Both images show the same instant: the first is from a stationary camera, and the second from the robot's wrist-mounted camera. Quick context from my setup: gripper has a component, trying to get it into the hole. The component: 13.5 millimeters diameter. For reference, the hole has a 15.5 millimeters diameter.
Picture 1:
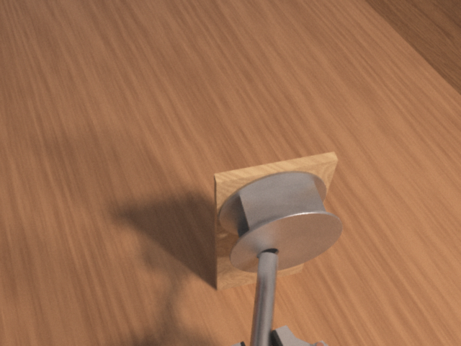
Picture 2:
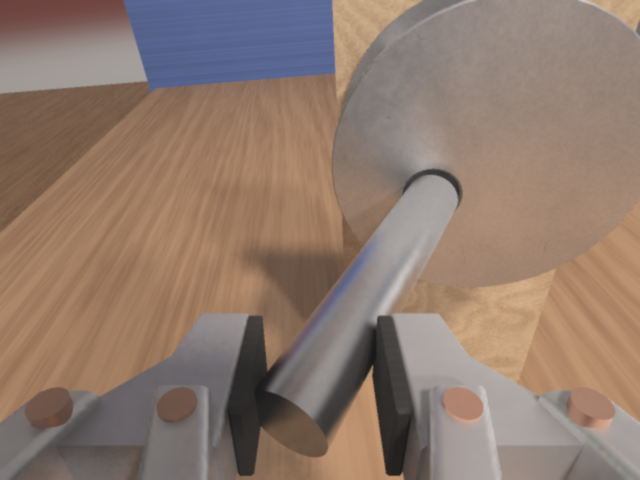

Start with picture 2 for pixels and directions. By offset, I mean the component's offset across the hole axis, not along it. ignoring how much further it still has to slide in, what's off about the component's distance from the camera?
it's too close
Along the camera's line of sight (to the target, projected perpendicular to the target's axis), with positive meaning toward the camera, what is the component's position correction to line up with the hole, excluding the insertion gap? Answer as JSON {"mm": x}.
{"mm": -0.9}
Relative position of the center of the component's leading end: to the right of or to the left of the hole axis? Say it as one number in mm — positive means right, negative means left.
+0.3
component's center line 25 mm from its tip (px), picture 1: (265,291)
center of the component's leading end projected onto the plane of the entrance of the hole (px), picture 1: (267,253)
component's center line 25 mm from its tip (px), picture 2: (400,247)
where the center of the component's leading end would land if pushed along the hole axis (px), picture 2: (431,193)
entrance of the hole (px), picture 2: (430,196)
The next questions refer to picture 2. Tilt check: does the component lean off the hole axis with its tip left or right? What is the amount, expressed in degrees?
20° right
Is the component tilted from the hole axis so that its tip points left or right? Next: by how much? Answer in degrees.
20° right
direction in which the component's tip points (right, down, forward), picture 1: [0.13, -0.79, 0.60]
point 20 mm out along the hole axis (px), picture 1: (275,280)
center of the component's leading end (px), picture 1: (268,257)
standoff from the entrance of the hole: 2.6 mm
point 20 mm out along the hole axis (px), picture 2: (438,237)
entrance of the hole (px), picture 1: (267,254)
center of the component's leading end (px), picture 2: (432,198)
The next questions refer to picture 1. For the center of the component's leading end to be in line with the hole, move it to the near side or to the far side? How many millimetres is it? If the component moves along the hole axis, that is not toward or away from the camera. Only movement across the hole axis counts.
0.9 mm to the far side
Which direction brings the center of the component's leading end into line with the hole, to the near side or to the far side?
far side
